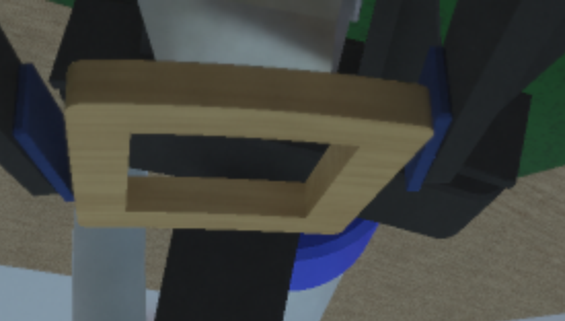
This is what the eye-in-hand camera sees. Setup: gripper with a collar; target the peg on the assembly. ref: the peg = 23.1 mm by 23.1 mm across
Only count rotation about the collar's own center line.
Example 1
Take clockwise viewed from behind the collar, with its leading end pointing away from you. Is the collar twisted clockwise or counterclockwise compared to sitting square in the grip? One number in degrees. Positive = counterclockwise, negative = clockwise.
-12
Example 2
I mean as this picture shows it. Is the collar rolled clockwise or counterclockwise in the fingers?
clockwise
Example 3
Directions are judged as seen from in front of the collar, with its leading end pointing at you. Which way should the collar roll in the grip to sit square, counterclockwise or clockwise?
clockwise
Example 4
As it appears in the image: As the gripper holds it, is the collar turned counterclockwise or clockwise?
clockwise
